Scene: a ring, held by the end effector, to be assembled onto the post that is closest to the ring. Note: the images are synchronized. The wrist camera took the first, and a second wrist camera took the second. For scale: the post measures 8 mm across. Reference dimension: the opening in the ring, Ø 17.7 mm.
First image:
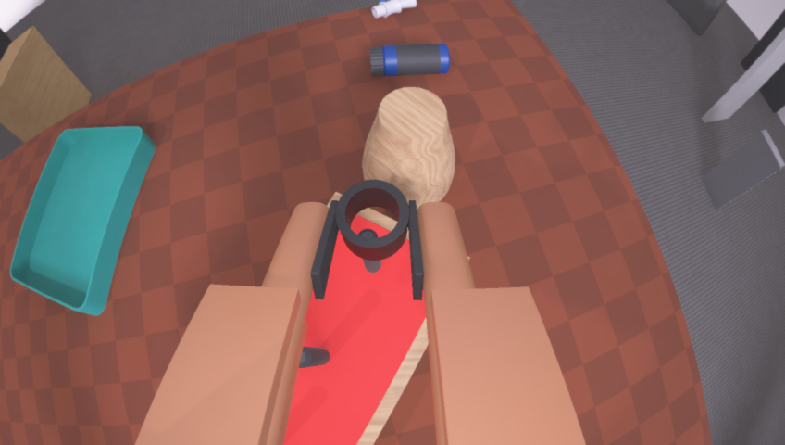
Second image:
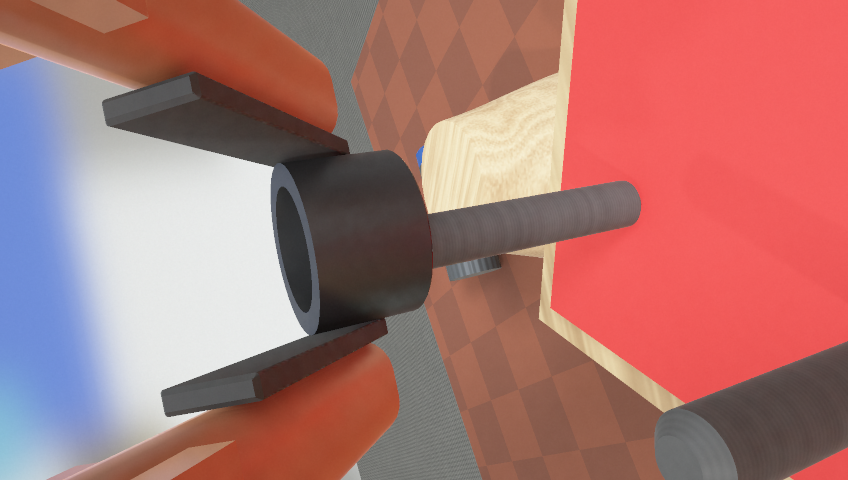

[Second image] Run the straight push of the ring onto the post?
Yes. It's lined up and straight, so push it straight on.
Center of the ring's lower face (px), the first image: (374, 228)
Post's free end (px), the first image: (367, 237)
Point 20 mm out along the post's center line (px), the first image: (363, 216)
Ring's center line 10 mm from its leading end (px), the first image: (373, 218)
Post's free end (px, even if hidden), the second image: (410, 245)
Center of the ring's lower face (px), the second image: (397, 230)
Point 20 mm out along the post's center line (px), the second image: (270, 272)
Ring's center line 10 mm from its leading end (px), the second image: (332, 242)
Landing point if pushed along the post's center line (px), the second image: (398, 230)
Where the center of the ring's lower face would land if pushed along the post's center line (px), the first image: (374, 229)
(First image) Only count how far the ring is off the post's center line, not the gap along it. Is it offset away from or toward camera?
Away
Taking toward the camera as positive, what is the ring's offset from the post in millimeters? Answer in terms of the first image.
-3 mm
